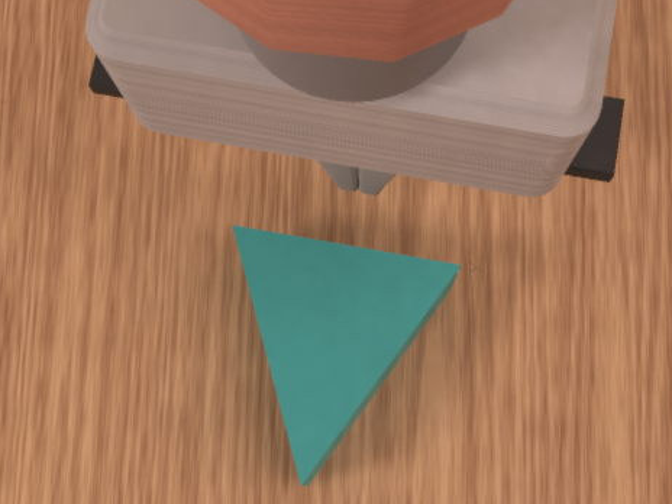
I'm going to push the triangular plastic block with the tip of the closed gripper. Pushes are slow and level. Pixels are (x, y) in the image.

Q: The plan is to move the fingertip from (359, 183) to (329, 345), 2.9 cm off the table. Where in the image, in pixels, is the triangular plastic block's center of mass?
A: (333, 332)

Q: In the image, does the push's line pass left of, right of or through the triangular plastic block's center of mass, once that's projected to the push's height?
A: Through it

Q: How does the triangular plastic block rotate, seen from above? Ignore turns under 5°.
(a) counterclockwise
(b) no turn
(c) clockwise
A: b
